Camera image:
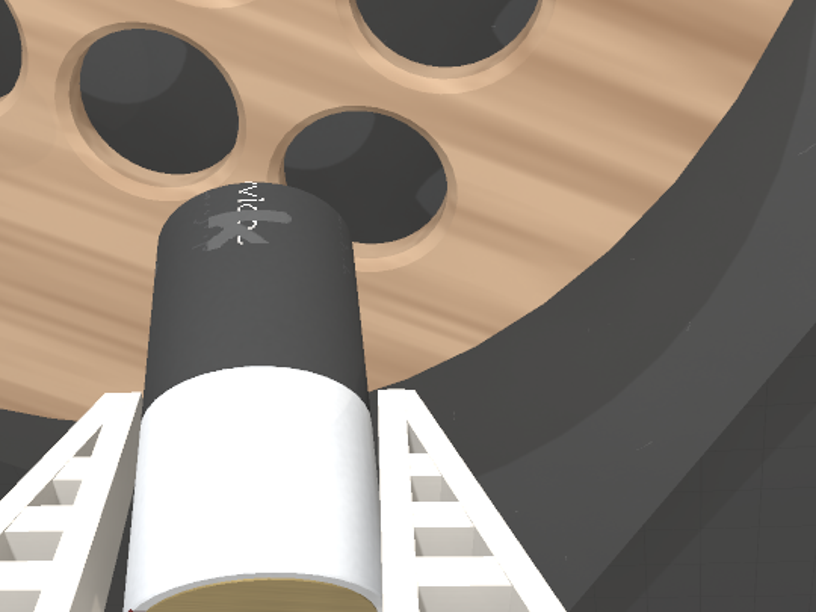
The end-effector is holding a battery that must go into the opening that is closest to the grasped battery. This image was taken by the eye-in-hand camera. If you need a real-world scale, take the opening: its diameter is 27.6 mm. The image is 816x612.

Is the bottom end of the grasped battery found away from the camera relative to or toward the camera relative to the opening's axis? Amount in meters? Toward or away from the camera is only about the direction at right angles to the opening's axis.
toward, 0.0024 m
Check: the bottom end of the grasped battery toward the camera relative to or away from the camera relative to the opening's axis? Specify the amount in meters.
toward, 0.0024 m
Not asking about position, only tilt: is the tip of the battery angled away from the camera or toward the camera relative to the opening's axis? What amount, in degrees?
toward, 10°
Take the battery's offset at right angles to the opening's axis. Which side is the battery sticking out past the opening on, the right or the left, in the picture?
left
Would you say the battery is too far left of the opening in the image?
Yes
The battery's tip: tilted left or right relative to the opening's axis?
left
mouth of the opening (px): [361, 193]
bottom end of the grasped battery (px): [256, 250]
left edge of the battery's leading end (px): [158, 239]
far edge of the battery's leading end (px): [236, 310]
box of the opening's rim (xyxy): [277, 115, 446, 263]
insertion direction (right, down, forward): [0.12, -0.56, 0.82]
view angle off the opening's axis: 31°
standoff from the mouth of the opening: 0.0262 m
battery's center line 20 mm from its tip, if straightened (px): [218, 347]
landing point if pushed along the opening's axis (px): [292, 158]
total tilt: 18°
